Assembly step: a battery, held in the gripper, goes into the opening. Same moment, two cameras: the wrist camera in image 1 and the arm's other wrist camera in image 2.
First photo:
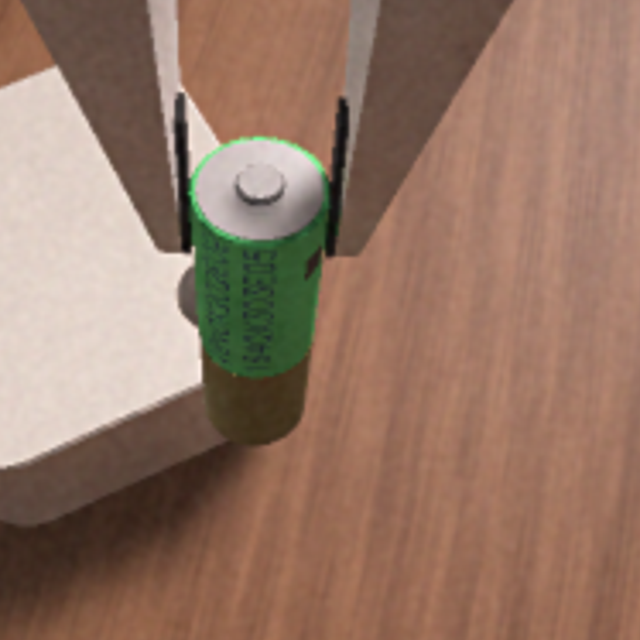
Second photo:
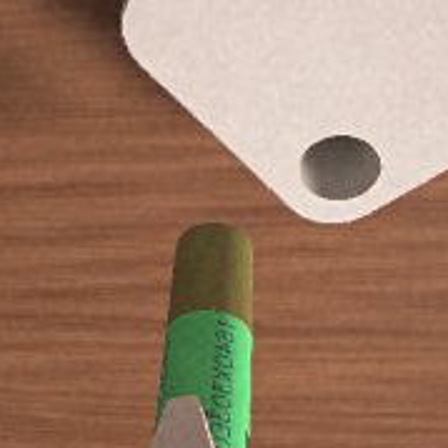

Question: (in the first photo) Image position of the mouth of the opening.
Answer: [224, 293]

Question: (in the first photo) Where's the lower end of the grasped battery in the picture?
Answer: [254, 401]

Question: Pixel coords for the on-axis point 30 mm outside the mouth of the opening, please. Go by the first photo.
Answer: [221, 181]

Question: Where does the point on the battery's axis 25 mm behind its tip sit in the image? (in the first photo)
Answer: [257, 312]

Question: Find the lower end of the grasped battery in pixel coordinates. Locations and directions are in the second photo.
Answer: [214, 249]

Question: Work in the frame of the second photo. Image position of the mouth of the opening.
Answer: [340, 168]

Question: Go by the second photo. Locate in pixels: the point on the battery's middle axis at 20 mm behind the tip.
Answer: [208, 332]

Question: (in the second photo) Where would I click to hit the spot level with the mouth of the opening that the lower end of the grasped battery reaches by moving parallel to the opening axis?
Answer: [217, 209]

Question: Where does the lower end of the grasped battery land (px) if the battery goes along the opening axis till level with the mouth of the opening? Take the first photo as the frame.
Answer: [253, 434]

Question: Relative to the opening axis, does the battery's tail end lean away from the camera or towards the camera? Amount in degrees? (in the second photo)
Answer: 0 degrees

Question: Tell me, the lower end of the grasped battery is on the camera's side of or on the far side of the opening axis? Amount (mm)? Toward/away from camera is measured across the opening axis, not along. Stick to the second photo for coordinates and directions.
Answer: 9.5 mm to the far side
